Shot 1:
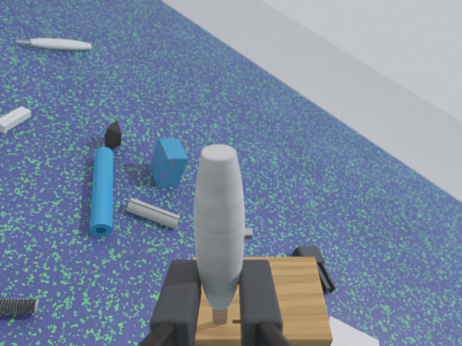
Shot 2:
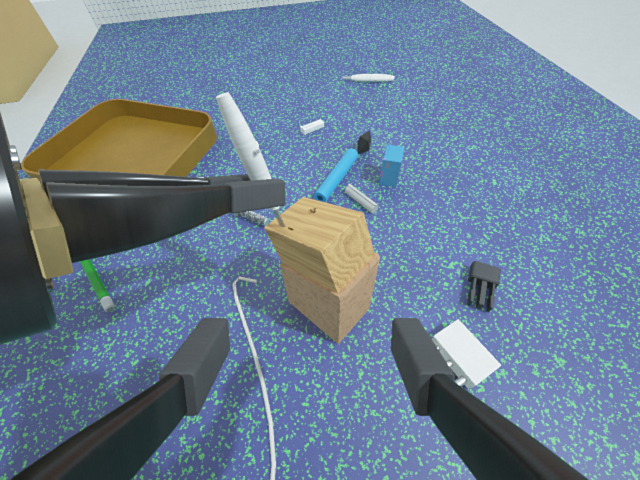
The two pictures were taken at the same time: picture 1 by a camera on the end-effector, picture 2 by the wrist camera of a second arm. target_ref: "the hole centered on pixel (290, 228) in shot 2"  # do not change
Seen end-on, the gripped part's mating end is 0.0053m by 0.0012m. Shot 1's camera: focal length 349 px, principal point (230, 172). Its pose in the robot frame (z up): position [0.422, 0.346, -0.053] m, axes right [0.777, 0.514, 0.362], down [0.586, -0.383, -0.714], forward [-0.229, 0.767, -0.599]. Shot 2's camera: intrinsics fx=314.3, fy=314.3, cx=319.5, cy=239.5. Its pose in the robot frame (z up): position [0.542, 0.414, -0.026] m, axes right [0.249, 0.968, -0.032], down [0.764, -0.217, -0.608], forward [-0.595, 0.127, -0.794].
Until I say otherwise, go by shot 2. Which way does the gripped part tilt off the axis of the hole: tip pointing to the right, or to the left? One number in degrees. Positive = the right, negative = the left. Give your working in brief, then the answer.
Tip at (282, 225)
50 mm back along its center line: (245, 146)
If it were straight, that would be at (245, 145)
The difference has a component of 0.7 px to the right
At about 2.06 px/mm, that's 0.7 / 2.06 = 0.3 mm
Its tail end leans asin(0.3 / 50) = 0° that way
Answer: 0
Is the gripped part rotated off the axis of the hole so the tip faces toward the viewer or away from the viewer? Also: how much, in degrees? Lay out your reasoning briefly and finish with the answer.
If it were straight, the gripped part would be seen about 59° from end-on
It's seen about 58° from end-on
Its tail end leans 59 - 58 = 1° toward the viewer, so its tip points away from the viewer
Answer: away, 1°
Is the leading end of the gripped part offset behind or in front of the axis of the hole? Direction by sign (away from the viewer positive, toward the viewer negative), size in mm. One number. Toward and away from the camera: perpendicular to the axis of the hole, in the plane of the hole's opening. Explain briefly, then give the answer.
Shot 2: tip at (282, 225), hole at (290, 228)
Shot 1: tip at (220, 322), hole at (239, 321)
Let g be the gap along the axis, d the offset away from shot 2's camera, and s the offset to the right in shot 2
s ≈ -3.3 mm
In shot 2 it looks 3.3 mm out along the axis: 0.85 g + 0.53 d + 0.01 s = 3.3
In shot 1 it looks -6.8 mm across the axis (right is positive): -0.91 d + 0.4 s = -6.8
Solving: g = 0.2 mm, d = 6.0 mm
Answer: 6.0
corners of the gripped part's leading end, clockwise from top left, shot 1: (212, 320), (227, 320), (227, 323), (212, 323)
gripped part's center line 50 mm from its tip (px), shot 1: (219, 227)
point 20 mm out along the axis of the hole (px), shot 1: (240, 290)
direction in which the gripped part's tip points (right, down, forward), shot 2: [0.29, 0.75, 0.60]
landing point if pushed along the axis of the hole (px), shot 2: (282, 226)
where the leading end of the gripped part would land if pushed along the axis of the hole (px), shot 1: (220, 322)
